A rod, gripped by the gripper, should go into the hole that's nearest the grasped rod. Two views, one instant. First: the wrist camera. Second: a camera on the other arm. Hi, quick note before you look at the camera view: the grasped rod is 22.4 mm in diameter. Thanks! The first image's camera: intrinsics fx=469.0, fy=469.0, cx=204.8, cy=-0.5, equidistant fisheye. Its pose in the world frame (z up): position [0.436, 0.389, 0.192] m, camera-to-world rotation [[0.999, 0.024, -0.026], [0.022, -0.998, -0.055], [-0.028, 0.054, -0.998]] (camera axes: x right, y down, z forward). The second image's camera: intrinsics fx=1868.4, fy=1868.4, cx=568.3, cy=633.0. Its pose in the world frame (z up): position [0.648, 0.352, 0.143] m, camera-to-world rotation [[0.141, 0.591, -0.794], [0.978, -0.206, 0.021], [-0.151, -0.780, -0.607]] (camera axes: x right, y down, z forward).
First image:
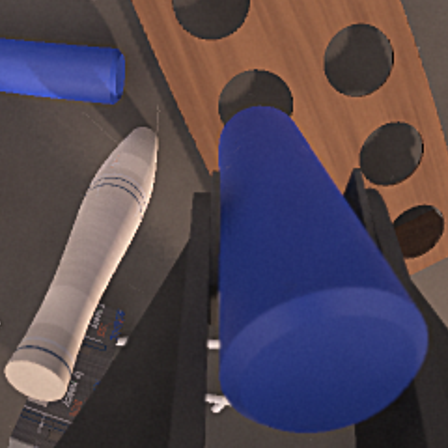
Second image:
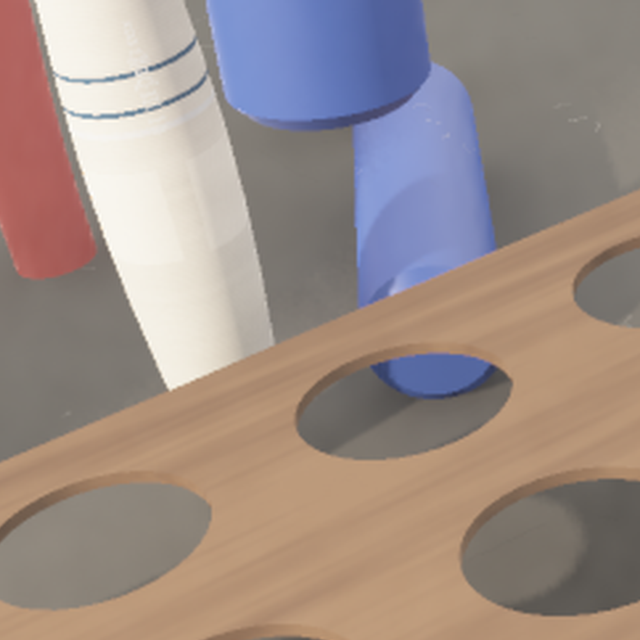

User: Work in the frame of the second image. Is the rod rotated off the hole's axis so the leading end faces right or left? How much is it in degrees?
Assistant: Left, 4°
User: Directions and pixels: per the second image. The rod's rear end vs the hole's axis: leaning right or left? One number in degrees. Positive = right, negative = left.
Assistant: 4
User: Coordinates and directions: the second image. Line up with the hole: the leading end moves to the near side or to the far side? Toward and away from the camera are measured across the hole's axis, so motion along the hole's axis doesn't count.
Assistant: Near side
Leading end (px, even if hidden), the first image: [259, 143]
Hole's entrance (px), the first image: [255, 106]
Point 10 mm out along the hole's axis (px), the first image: [258, 114]
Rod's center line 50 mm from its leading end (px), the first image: [283, 223]
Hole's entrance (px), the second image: [403, 398]
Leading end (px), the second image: [331, 97]
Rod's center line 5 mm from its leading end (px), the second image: [323, 52]
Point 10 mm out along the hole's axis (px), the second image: [385, 325]
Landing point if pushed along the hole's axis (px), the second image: [401, 391]
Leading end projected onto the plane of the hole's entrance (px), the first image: [250, 106]
